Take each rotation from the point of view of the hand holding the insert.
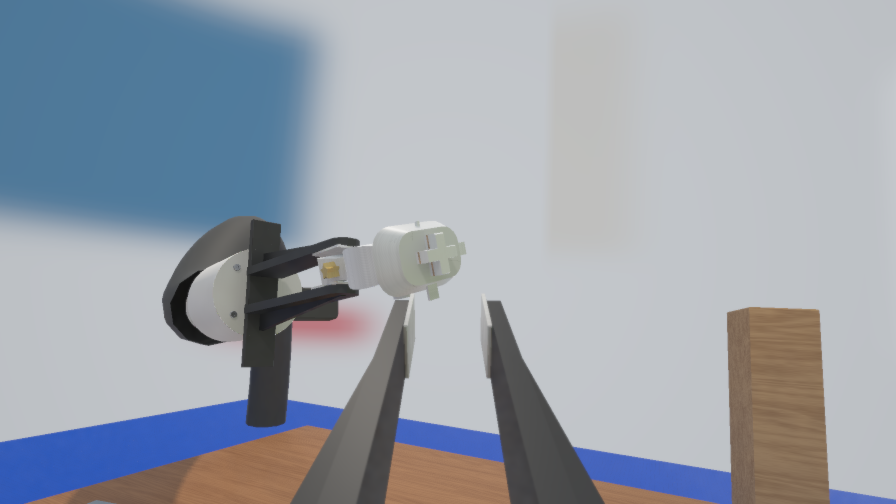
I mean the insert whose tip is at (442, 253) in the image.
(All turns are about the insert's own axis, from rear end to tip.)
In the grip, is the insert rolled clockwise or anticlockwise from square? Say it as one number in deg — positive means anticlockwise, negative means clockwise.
-16
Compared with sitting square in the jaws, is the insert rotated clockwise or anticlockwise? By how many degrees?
16 degrees clockwise
